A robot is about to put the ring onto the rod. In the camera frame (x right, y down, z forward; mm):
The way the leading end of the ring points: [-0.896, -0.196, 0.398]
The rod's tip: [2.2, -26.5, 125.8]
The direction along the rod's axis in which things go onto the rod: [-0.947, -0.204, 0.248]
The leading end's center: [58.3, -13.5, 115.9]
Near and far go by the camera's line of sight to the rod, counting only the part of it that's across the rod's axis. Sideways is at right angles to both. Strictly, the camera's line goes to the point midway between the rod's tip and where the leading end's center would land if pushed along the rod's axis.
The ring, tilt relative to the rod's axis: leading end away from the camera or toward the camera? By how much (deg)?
9° away
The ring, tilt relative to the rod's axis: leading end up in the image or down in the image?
Down
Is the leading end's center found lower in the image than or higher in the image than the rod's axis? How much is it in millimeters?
1.9 mm lower
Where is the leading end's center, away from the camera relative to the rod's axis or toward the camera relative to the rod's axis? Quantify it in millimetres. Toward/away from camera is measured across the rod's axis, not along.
4.4 mm away
